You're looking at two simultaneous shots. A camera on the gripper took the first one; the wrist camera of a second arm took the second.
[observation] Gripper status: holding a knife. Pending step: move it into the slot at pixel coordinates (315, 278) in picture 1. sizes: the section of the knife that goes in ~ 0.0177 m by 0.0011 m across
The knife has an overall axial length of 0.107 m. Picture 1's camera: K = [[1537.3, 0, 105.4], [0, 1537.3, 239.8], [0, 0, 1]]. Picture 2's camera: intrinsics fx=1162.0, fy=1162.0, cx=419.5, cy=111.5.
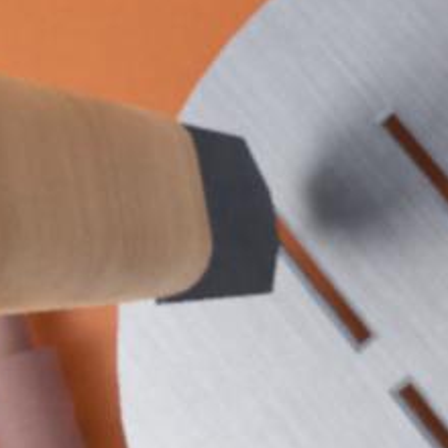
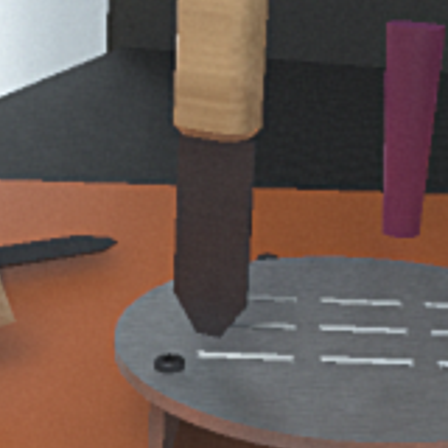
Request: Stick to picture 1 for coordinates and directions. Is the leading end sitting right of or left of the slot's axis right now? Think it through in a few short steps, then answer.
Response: Leading end at (273, 217), slot at (315, 278)
Gap along the axis ≈ 4.0 mm
Pushed straight in, it lands at (282, 217)
Its miss has a component of 32.7 px left
Scale that way ≈ 8.24 px/mm
Offset = 32.7 / 8.24 = 4.0 mm
Answer: Left

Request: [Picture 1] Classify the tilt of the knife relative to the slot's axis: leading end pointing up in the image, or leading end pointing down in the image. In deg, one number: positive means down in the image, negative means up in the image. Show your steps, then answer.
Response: Leading end at (273, 217)
50 mm back along its center line: (114, 205)
If it were straight, that would be at (114, 205)
The difference has a component of 0.0 px up in the image
At about 11.6 px/mm, that's 0.0 / 11.6 = 0.0 mm
Its rear end leans asin(0.0 / 50) = 0° that way
Answer: 0

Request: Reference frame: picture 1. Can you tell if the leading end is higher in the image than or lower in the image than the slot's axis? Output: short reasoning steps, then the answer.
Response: Leading end at (273, 217), slot at (315, 278)
Gap along the axis ≈ 4.0 mm
Pushed straight in, it lands at (282, 217)
Its miss has a component of 60.3 px up in the image
Scale that way ≈ 8.46 px/mm
Offset = 60.3 / 8.46 = 7.1 mm
Answer: Higher

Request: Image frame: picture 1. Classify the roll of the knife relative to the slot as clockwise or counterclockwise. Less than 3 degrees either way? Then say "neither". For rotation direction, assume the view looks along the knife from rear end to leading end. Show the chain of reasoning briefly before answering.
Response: Across its leading end, its midline runs from (268, 192) to (278, 241)
Matched to the slot, that would run from (258, 198) to (288, 236)
So it's rolled about 28° clockwise
Answer: Clockwise
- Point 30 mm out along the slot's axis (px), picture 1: (240, 283)
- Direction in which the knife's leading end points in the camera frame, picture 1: [0.38, 0.01, 0.93]
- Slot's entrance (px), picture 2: (245, 356)
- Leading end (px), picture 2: (208, 334)
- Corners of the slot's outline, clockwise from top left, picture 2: (200, 353), (290, 356), (290, 360), (200, 357)
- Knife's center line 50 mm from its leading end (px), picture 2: (218, 100)
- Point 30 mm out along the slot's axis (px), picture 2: (252, 218)
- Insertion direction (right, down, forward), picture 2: [-0.07, 0.98, 0.18]
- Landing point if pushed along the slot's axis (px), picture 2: (207, 352)

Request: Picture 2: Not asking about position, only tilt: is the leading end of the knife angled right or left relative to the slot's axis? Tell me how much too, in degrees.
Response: 0 degrees

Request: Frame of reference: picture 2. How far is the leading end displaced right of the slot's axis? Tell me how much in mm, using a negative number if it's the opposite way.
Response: -7.9

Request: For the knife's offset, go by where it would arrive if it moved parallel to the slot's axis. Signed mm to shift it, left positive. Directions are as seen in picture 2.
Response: -7.9 mm
